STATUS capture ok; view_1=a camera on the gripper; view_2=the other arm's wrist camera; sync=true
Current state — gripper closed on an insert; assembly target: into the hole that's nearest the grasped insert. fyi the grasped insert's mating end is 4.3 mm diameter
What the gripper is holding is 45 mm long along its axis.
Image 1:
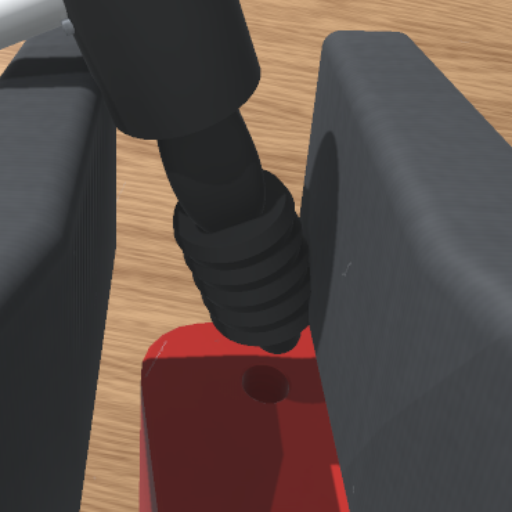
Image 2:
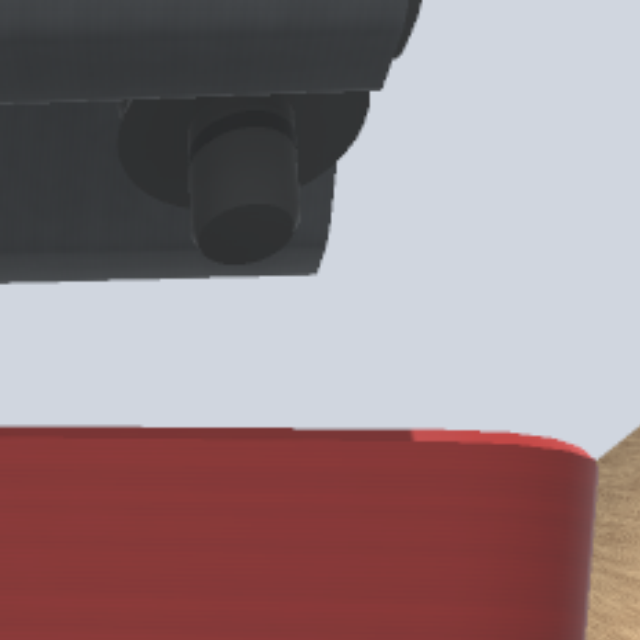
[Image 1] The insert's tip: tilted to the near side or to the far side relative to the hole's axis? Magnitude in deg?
9 degrees to the far side

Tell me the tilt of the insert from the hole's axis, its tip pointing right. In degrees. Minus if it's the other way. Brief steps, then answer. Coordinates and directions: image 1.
Tip at [279, 336]
30 mm back along its center line: [176, 71]
If it were straight, that would be at [321, 38]
The difference has a component of 135.2 px left
At about 14.05 px/mm, that's 135.2 / 14.05 = 9.6 mm
Its tail end leans asin(9.6 / 30) = 19° that way, so its tip points right
=> 19

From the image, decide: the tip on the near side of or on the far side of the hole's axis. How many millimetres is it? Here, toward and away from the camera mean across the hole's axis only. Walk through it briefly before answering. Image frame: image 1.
Image 1: tip at [279, 336], hole at [265, 382]
Image 2: tip at [245, 235], hole at [314, 478]
Let g be the gap along the axis, d the offset away from image 1's camera, and s the offset to the right in image 1
s ≈ 0.7 mm
In image 1 it looks 4.1 mm out along the axis: 0.66 g + 0.76 d = 4.1
In image 2 it looks 9.9 mm out along the axis: 0.99 g + 0.02 d + 0.16 s = 9.9
Solving: g = 10.0 mm, d = -3.2 mm
=> 3.2 mm to the near side

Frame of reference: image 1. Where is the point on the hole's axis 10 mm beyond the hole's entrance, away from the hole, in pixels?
[275, 310]

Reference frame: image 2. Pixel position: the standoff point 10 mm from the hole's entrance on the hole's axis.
[329, 230]

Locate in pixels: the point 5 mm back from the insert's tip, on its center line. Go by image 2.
[240, 135]

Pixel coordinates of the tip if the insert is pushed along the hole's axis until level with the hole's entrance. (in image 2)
[231, 479]

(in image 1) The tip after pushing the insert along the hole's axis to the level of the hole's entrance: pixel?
[268, 409]

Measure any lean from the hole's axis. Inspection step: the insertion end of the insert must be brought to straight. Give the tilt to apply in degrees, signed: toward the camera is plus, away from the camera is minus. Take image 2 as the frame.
-20°

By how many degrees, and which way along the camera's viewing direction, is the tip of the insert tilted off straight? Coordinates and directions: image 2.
20° toward the camera
